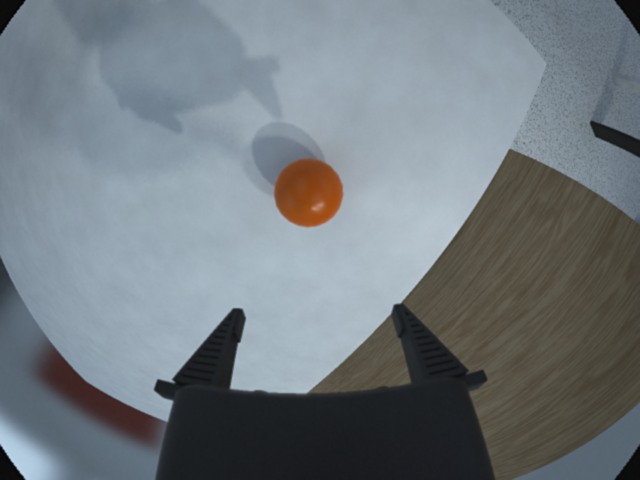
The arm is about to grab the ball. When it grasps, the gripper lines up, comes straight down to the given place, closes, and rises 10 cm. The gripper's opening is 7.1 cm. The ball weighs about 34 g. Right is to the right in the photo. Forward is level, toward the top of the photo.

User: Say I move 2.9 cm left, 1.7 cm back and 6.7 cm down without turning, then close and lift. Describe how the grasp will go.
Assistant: The fingers miss it, and close on air.
